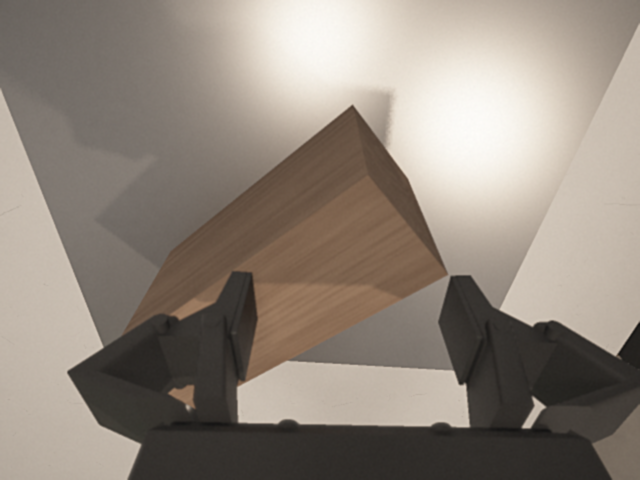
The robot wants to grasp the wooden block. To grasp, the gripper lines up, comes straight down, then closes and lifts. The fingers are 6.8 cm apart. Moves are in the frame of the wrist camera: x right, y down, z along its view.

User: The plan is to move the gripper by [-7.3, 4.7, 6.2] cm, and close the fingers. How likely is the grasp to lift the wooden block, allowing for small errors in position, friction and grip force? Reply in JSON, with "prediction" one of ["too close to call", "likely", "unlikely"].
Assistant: {"prediction": "unlikely"}

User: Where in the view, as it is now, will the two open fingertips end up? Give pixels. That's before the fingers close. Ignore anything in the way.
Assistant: [138, 366] and [266, 368]

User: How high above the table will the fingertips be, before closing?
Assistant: 5.9 cm

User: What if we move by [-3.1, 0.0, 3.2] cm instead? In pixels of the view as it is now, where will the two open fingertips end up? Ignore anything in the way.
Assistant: [199, 285] and [351, 287]

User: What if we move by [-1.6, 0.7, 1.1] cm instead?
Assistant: [219, 310] and [392, 313]
